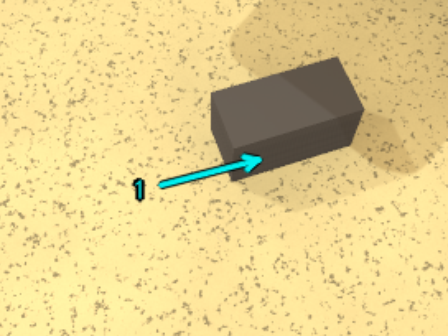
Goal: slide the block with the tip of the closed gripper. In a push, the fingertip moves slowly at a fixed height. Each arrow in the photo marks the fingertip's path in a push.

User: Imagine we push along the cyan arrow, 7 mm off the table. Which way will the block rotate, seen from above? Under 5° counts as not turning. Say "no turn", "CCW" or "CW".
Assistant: CCW
